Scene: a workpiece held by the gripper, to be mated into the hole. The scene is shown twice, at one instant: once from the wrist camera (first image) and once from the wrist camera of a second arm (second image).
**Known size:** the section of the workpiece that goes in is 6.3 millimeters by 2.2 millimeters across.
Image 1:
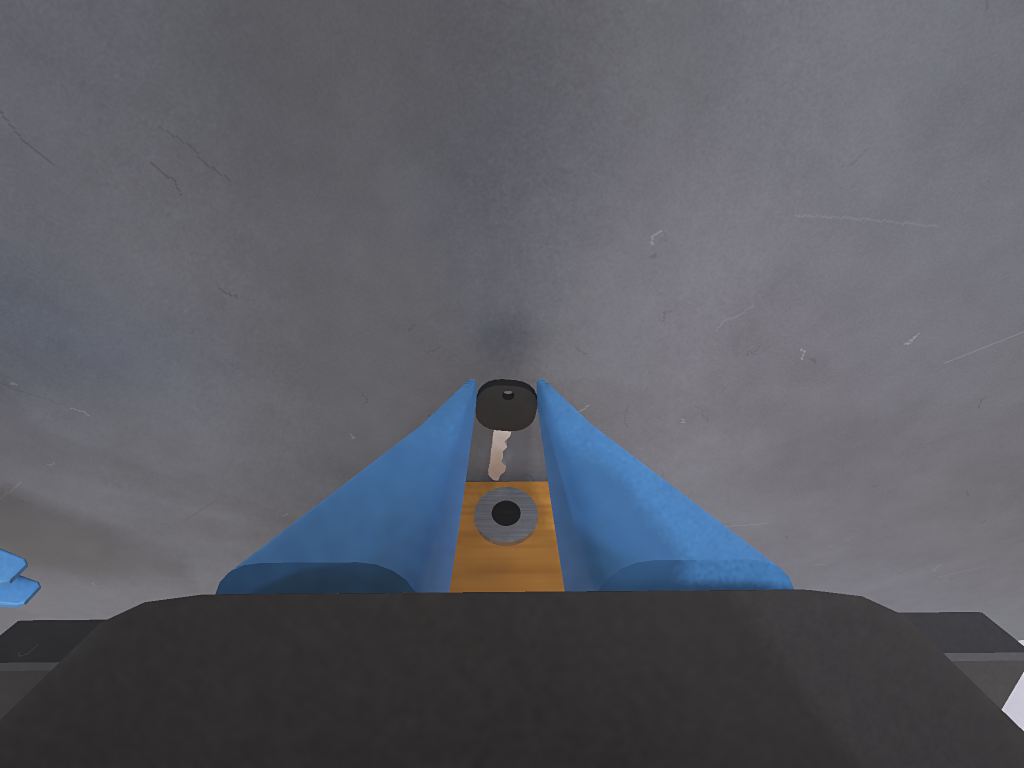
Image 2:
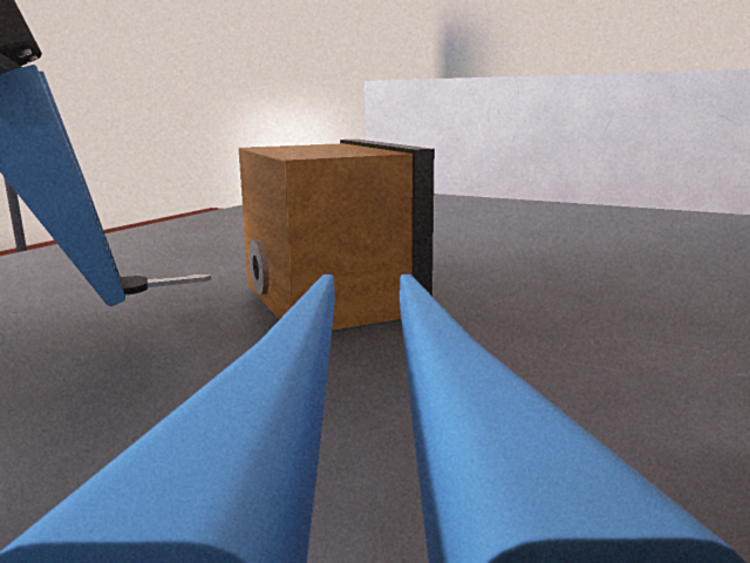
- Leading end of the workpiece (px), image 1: x=495, y=478
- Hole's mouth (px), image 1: x=506, y=513
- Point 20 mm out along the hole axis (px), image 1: x=506, y=483
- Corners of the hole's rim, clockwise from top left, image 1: x=498, y=510, x=513, y=510, x=513, y=515, x=498, y=515
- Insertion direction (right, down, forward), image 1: [-0.01, 0.77, 0.63]
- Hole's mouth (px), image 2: x=255, y=267
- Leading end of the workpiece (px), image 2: x=210, y=276
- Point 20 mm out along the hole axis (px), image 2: x=214, y=272
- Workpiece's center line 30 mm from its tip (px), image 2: x=142, y=283
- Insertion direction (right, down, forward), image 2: [0.91, -0.13, 0.39]
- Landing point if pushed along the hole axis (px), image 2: x=258, y=271
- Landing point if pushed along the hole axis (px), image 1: x=496, y=511
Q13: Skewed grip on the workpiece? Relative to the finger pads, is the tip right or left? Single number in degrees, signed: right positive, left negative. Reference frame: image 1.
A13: -6
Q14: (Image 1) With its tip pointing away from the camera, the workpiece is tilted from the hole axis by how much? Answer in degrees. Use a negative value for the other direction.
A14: 0
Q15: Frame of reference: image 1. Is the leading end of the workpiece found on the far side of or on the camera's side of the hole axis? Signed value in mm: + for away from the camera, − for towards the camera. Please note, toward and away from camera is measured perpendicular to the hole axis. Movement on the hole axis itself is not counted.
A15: 1
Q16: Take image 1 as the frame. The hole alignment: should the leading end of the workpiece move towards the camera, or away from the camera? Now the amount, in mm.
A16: Towards, 1 mm
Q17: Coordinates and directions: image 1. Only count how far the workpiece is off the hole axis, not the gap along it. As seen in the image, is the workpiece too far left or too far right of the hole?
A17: Too far left
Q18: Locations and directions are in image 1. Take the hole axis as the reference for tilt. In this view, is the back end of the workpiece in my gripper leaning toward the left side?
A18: No
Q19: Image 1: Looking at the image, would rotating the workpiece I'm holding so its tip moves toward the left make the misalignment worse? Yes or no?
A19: Yes
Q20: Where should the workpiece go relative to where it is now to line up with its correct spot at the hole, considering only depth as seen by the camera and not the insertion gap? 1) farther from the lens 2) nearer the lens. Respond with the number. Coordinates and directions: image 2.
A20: 1
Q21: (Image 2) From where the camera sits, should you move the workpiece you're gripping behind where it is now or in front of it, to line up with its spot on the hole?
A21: Behind
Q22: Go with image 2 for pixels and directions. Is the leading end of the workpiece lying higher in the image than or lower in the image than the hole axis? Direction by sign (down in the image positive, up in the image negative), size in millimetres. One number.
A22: 2
